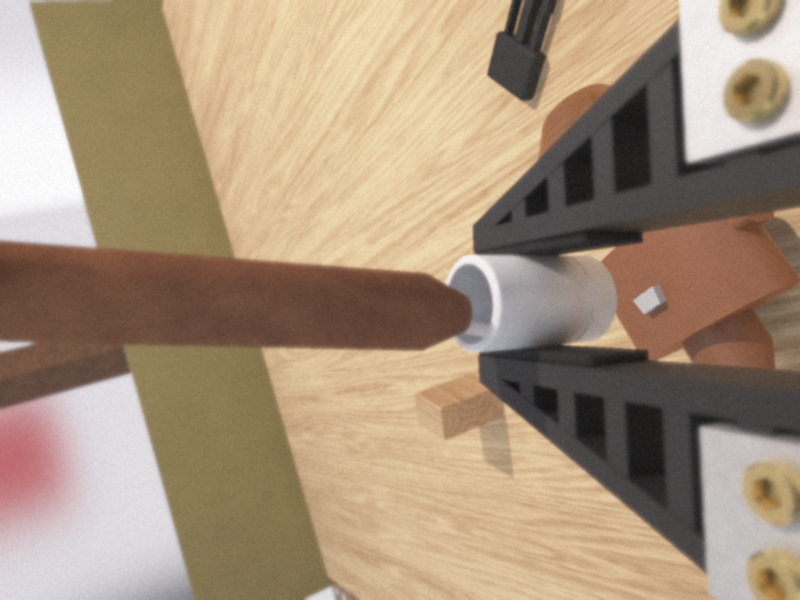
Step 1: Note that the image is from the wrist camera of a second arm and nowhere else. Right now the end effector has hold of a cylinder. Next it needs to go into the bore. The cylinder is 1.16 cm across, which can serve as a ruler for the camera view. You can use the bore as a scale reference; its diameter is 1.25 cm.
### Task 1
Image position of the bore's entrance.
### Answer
x=468, y=304
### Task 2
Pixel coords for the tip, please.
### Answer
x=462, y=313
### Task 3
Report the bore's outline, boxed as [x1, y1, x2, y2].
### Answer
[446, 263, 493, 344]
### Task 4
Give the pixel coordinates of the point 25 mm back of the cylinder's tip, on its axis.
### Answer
x=301, y=305
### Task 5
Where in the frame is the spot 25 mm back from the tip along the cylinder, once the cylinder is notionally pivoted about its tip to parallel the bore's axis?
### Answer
x=306, y=322
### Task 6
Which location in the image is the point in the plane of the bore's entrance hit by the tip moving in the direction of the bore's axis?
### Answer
x=470, y=313
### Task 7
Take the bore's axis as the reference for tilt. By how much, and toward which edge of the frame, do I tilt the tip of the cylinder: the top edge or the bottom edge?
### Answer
5° toward the top edge
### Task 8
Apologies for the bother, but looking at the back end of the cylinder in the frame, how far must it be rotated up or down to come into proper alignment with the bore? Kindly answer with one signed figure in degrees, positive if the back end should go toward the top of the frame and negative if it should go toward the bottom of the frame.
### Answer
-5°
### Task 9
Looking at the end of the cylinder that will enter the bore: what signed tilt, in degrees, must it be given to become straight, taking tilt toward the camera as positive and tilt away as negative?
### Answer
-5°
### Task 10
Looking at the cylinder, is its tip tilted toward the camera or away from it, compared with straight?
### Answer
toward
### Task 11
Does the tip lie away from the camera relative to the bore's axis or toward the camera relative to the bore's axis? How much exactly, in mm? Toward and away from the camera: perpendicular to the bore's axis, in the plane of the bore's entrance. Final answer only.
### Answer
Toward, 0.3 mm
